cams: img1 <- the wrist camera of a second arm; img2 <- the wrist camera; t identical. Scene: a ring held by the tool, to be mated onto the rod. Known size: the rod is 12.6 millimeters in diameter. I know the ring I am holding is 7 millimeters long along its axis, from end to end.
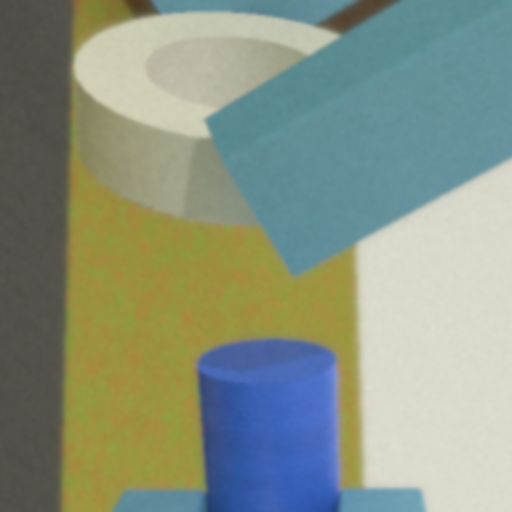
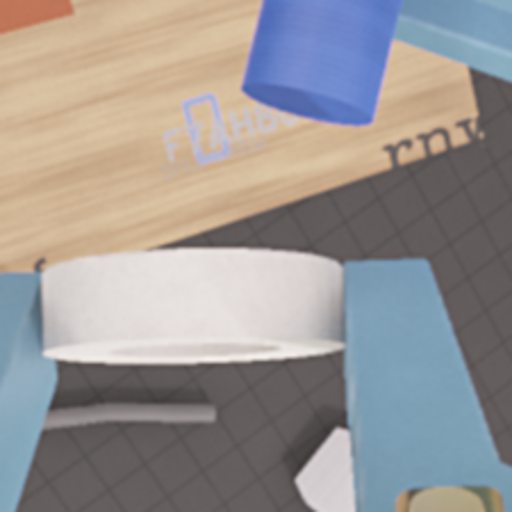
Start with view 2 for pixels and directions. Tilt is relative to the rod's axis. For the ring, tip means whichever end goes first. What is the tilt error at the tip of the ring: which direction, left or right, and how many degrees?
Left, 15°
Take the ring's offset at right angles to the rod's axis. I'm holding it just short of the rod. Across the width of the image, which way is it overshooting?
To the left.
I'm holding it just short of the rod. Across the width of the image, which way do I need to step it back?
To the right.
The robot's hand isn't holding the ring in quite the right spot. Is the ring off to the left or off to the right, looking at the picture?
It's off to the left.
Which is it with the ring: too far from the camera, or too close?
Too far from the camera, 1 mm.
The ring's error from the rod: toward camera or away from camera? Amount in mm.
Away from camera, 1 mm.
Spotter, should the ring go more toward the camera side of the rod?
Yes
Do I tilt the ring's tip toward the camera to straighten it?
Yes.
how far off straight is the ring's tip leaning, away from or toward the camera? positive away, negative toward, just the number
+4°
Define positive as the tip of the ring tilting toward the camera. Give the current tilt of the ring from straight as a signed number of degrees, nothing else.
-4
